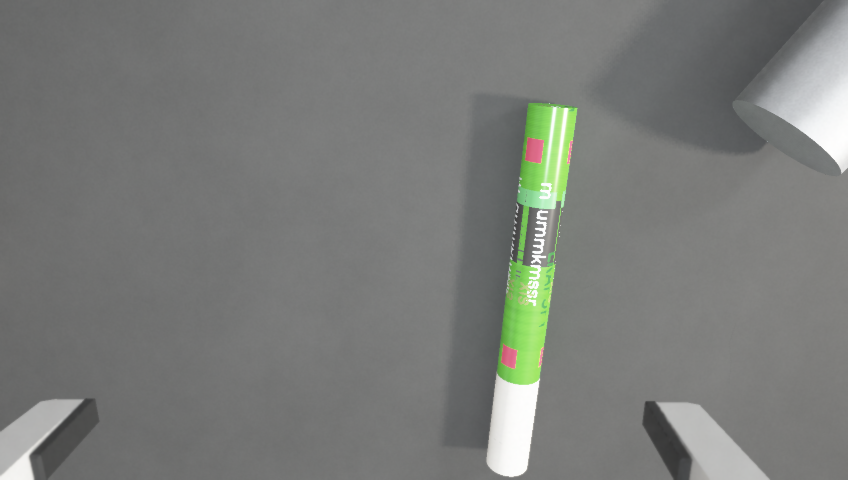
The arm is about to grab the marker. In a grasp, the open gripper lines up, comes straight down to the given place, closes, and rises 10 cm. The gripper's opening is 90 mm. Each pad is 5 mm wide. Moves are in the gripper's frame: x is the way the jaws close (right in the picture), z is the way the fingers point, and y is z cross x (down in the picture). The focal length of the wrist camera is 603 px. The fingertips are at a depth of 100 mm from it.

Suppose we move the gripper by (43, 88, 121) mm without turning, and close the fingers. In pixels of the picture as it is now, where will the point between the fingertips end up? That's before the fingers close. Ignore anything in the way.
(511, 430)

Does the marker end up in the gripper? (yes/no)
yes

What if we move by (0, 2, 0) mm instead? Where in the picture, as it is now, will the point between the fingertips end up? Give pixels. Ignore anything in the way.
(369, 418)

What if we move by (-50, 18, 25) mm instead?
(151, 414)

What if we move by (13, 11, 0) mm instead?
(446, 465)

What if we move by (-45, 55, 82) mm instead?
(260, 413)

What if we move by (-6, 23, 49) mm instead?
(368, 380)
